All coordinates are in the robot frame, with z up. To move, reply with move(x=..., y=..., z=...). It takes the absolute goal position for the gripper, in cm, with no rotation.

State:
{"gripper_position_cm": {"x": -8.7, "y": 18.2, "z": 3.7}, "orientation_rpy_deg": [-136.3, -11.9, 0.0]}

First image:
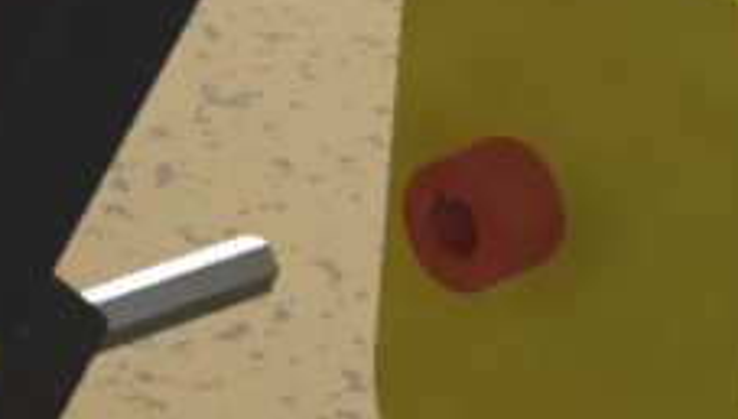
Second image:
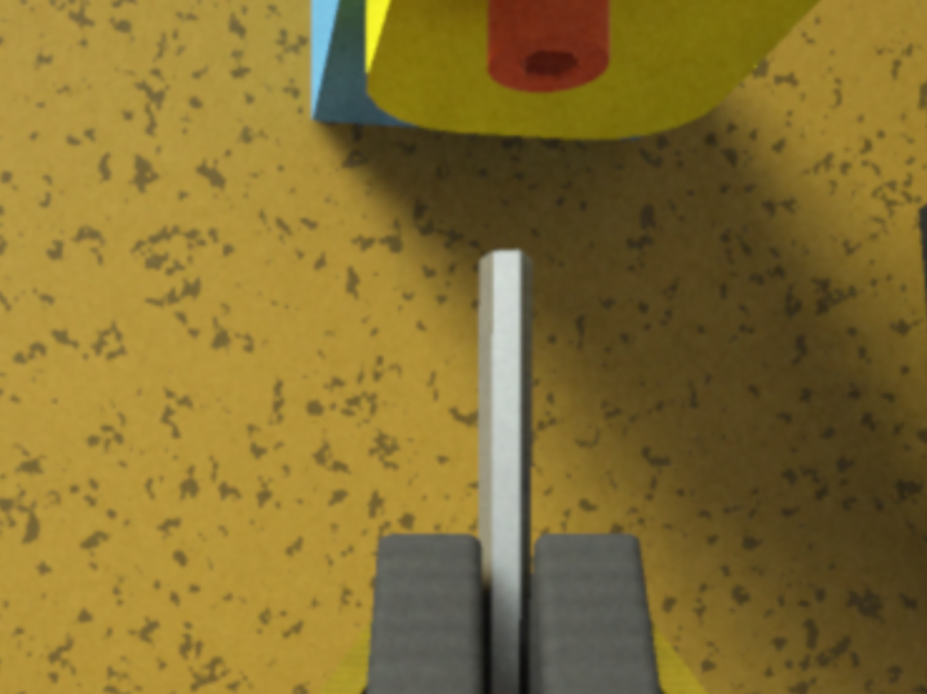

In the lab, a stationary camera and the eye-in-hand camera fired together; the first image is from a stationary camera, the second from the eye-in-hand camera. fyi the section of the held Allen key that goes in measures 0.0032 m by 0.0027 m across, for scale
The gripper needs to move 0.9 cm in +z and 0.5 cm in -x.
move(x=-9.2, y=18.2, z=4.6)
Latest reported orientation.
[-136.3, -11.9, 0.0]
